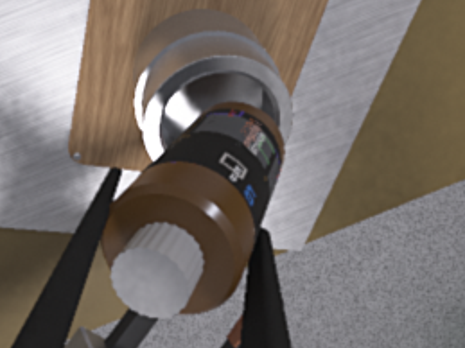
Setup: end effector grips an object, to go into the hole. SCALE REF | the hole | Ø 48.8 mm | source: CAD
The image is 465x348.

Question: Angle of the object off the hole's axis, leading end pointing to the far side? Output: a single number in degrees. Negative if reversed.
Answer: +19.8
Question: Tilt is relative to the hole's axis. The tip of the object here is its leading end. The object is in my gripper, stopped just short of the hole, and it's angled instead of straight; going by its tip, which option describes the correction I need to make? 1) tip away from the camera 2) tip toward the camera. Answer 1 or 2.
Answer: 2
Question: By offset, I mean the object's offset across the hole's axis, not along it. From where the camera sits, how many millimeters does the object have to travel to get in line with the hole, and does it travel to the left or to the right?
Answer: 3.3 mm, to the left
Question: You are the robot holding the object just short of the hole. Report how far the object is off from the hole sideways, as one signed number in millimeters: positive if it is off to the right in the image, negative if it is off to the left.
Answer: +3.3 mm
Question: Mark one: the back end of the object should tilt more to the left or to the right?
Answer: right
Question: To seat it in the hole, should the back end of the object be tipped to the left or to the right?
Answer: right
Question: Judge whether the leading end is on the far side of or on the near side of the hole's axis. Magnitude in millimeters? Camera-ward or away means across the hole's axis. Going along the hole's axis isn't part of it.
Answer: far side, 6.2 mm
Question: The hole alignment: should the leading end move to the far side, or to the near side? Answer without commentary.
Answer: near side
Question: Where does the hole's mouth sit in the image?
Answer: (220, 127)
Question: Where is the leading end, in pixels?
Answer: (236, 147)
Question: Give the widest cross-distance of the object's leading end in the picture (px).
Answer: 89 px
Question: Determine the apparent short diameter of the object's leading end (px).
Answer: 80 px
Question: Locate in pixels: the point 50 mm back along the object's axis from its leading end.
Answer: (201, 202)
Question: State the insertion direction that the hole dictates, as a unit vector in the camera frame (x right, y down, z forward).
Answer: [-0.19, -0.53, 0.83]
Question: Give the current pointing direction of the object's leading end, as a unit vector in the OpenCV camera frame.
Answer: [0.26, -0.35, 0.90]
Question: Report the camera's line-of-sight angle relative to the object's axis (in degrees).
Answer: 24.9°
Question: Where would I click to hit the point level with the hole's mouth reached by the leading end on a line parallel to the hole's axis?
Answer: (231, 136)
